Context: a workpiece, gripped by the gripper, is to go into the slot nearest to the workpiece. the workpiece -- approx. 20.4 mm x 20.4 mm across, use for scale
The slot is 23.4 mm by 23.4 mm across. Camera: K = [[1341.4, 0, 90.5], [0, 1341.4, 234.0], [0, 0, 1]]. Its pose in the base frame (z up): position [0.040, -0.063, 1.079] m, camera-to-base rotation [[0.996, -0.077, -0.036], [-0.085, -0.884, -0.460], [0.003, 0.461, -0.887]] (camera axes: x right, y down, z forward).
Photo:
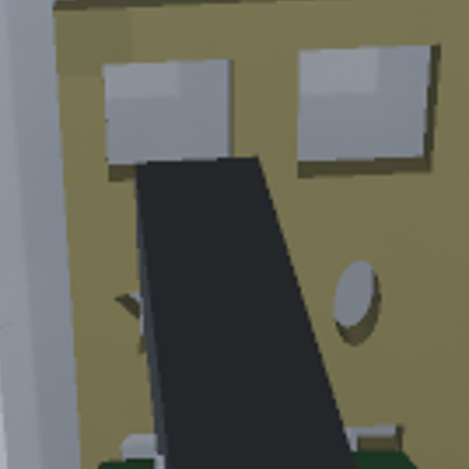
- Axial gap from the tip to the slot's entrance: 27.5 mm
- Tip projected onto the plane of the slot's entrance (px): (185, 146)
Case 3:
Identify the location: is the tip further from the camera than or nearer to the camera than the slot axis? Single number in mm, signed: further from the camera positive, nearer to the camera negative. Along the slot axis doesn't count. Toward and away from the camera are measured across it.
+5.5
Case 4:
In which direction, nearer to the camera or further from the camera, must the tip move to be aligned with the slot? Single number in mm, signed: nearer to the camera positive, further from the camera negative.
+5.5
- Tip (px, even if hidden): (196, 212)
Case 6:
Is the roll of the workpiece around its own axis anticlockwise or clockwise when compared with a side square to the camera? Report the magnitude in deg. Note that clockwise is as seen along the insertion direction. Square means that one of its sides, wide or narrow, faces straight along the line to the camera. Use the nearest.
9 degrees clockwise
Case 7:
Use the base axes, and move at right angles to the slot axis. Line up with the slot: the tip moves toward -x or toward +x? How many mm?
2.8 mm -x
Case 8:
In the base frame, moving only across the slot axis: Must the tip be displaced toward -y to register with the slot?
No
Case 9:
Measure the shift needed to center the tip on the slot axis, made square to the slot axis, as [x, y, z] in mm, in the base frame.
[-2.8, 5.2, 0.0]
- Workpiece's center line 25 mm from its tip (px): (211, 285)
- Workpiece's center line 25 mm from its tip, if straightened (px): (208, 285)
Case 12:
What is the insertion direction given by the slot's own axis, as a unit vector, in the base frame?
[0.00, 0.00, -1.00]
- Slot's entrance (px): (169, 121)
